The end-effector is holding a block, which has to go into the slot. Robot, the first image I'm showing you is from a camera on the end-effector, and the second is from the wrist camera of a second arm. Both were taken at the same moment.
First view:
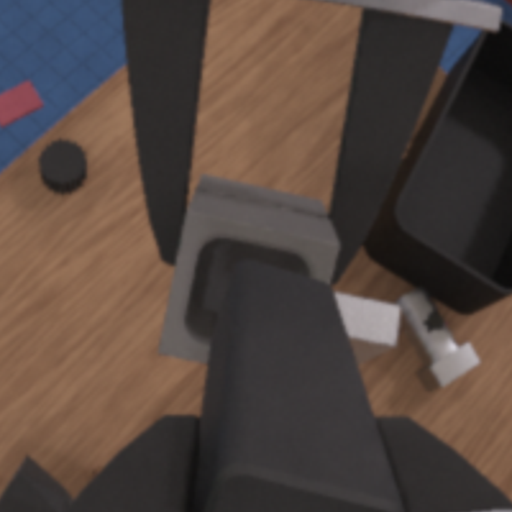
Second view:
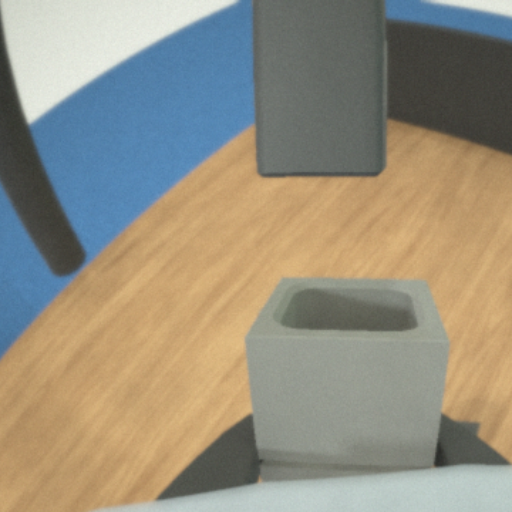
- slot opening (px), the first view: x=246, y=300
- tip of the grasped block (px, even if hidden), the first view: x=271, y=317
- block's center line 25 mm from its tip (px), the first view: x=275, y=363
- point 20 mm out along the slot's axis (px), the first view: x=245, y=329
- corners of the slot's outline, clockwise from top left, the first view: x=202, y=233, x=316, y=259, x=288, y=364, x=179, y=341
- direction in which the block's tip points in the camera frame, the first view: [0.00, -0.28, 0.96]
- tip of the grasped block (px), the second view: x=326, y=172
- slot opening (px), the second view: x=350, y=302
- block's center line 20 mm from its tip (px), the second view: x=324, y=65
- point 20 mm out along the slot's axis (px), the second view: x=350, y=207
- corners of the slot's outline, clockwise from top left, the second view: x=296, y=282, x=409, y=284, x=421, y=329, x=274, y=325
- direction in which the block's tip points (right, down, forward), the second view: [0.02, 0.90, 0.43]
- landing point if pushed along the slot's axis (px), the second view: x=328, y=312
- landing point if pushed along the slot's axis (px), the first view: x=269, y=279

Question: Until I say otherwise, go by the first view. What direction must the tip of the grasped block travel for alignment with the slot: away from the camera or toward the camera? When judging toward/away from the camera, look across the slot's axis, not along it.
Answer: away

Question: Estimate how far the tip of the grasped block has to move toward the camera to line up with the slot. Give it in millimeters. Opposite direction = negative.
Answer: -5.2

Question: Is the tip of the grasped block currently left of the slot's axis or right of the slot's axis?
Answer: right

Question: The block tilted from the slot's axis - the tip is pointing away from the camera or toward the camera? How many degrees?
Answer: away, 1 degree

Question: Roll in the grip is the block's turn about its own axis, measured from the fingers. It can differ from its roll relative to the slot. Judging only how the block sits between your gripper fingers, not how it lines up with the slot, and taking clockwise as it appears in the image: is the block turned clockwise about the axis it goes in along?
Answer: Yes

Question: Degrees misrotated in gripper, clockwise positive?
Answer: +17°

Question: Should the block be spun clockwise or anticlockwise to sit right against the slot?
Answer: anticlockwise

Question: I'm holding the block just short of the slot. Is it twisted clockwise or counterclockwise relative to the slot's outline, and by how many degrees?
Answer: Clockwise, 5 degrees.
